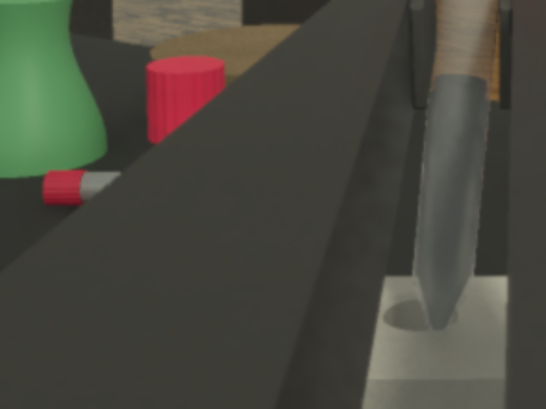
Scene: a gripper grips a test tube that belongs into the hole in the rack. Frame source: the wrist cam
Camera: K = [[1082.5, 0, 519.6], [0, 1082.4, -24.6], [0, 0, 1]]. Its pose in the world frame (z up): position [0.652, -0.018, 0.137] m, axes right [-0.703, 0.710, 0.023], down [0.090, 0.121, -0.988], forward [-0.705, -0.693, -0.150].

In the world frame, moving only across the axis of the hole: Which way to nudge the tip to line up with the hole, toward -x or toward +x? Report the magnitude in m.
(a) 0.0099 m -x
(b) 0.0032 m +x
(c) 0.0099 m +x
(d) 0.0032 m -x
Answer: d

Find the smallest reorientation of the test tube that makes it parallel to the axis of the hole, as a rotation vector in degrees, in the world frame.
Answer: [2, 4, 0]

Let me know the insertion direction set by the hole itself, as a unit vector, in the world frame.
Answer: [0.00, 0.00, -1.00]

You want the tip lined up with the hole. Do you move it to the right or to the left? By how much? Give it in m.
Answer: 0.0028 m left

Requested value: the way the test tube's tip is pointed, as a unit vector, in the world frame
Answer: [0.06, -0.04, -1.00]

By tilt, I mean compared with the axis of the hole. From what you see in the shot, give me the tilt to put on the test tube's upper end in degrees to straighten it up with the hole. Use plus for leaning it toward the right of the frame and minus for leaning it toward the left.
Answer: -4°

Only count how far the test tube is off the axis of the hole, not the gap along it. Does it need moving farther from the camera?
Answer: Yes.

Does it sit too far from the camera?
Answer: No.
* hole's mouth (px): [421, 310]
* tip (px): [437, 332]
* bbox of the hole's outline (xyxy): [383, 294, 458, 328]
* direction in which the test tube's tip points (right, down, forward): [-0.10, 0.99, 0.13]

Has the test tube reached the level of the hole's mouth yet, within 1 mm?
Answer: yes
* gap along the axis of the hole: 0.0002 m
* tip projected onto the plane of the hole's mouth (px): [437, 333]
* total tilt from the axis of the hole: 4 degrees
